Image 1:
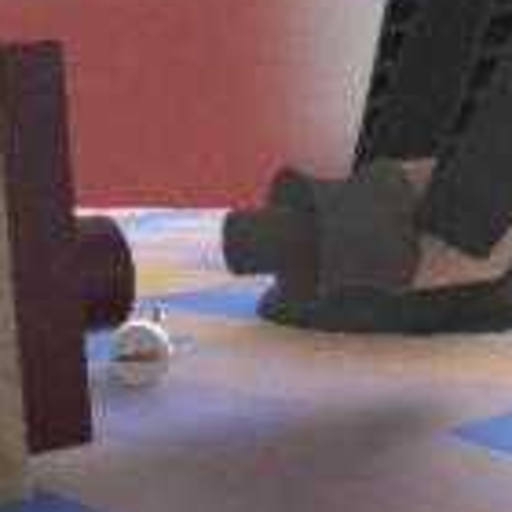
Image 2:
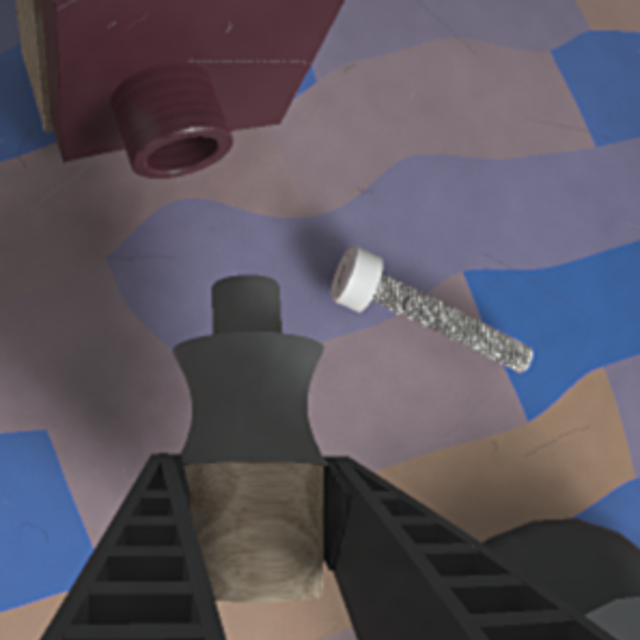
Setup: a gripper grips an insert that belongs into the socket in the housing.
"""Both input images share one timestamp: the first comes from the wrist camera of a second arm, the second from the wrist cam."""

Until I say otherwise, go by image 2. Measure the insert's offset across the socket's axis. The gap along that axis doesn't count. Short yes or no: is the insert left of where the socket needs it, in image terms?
No
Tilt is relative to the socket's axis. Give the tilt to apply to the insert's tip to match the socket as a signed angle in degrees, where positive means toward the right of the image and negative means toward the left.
-13°
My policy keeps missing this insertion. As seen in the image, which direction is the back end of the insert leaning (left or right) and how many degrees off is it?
Left, 13 degrees
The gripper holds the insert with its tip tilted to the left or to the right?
The tip is tilted to the right.
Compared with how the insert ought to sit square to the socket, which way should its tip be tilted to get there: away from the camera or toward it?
Toward it
